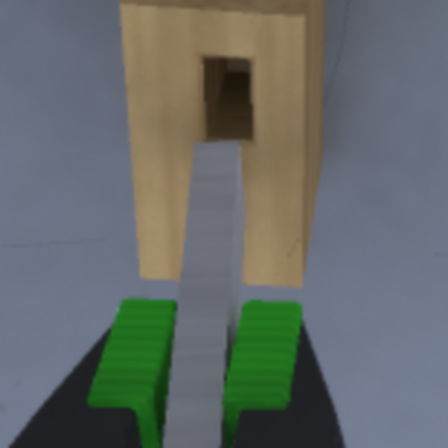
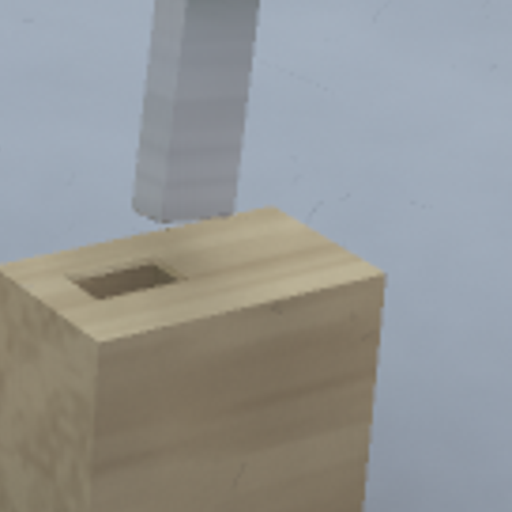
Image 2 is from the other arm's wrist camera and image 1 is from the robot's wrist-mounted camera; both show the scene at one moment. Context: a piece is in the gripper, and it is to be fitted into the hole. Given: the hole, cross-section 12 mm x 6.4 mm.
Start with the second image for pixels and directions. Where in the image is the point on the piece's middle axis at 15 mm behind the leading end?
(196, 94)
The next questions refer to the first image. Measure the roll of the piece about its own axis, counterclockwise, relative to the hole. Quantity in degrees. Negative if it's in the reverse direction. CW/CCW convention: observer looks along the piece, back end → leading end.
3
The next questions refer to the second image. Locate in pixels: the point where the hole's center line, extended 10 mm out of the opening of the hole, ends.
(131, 200)
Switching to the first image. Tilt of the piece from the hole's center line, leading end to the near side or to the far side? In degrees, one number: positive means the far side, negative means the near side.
-5
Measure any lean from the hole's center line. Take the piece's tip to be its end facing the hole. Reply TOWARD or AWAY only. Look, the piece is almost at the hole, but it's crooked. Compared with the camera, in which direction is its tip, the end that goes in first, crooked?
TOWARD
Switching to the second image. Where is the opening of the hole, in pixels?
(126, 277)
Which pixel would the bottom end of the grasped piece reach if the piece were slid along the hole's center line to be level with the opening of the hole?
(179, 266)
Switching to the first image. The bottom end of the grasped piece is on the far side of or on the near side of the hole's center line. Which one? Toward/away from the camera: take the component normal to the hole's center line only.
Far side
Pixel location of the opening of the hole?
(227, 101)
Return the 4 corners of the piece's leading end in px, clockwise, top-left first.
(199, 143), (234, 142), (241, 204), (207, 205)
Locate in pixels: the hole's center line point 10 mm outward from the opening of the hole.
(217, 135)
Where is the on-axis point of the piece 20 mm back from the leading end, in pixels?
(213, 271)
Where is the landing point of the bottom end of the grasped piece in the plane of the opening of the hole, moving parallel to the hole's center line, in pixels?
(227, 150)
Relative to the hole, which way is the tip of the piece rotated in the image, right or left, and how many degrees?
Left, 7 degrees
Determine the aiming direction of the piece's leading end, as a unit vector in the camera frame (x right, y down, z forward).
[-0.08, -0.68, 0.73]
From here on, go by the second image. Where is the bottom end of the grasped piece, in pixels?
(182, 215)
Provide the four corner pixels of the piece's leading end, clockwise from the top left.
(137, 213), (203, 207), (226, 217), (161, 223)
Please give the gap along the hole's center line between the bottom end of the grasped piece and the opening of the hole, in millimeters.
7
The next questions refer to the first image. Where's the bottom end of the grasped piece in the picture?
(220, 174)
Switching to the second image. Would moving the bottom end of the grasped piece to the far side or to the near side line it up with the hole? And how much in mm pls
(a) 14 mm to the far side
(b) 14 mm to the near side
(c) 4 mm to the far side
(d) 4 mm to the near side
d
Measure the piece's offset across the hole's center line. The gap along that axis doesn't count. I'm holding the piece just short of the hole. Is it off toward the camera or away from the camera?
It's off away from the camera.
